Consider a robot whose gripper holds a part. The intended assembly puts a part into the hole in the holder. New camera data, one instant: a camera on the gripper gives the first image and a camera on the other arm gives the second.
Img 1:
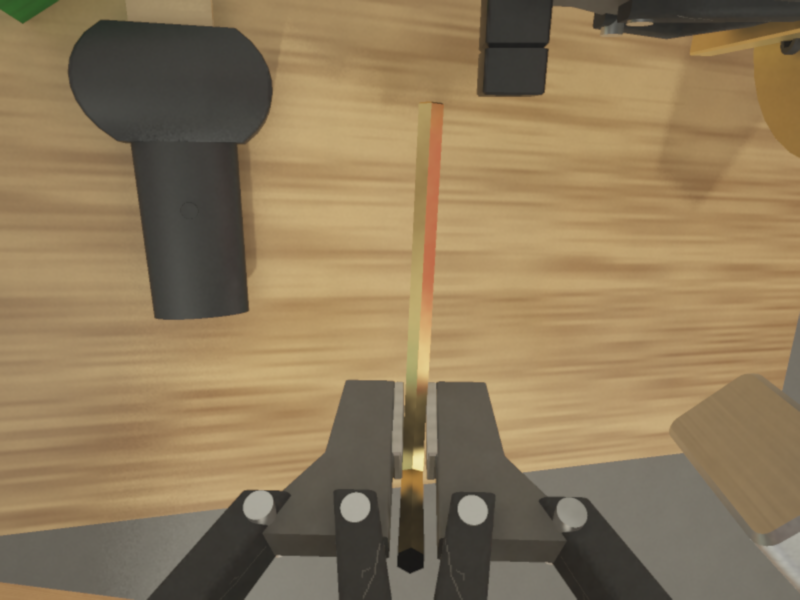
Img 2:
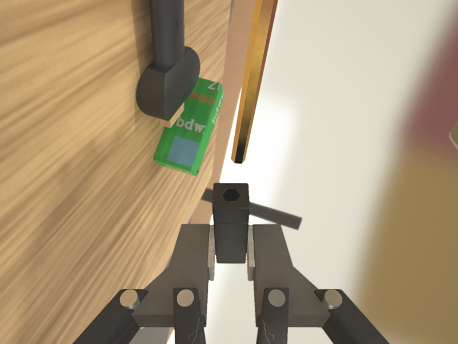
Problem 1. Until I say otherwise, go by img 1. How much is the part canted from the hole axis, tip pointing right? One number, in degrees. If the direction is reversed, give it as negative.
+1.4
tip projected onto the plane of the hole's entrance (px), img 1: (431, 95)

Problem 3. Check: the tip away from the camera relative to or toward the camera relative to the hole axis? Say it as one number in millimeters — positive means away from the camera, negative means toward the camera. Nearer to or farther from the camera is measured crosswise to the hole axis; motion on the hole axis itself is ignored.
-3.4

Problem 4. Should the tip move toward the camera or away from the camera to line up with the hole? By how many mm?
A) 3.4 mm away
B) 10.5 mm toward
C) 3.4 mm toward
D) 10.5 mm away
A
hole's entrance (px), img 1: (508, 96)
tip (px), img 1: (431, 103)

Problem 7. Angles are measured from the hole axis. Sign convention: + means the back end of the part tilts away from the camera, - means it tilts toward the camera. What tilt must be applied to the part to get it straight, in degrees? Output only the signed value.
+6.9
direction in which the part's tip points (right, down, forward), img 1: [0.04, -0.97, -0.23]
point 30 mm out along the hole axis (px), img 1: (497, 265)
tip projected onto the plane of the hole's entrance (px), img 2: (237, 162)
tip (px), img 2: (237, 160)
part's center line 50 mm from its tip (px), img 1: (416, 381)
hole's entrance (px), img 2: (231, 194)
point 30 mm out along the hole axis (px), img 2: (231, 107)

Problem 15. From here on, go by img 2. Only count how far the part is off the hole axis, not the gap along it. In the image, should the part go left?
Yes

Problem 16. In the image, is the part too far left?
No

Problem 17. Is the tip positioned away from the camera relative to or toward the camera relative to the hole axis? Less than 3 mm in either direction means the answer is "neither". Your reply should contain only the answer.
away

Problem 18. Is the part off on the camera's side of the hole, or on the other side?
the other side
